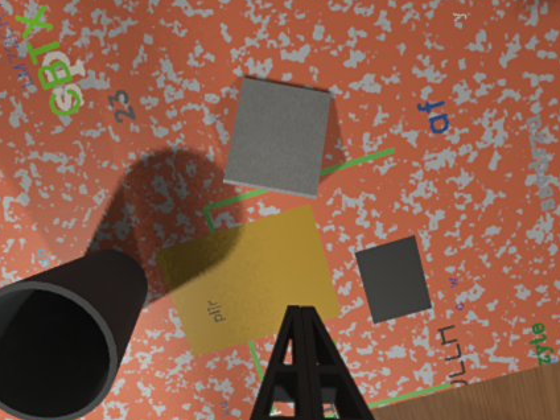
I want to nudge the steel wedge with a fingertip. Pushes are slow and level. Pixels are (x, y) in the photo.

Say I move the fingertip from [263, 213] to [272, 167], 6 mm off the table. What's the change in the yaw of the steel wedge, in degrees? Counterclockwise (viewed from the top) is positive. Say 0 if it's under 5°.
0
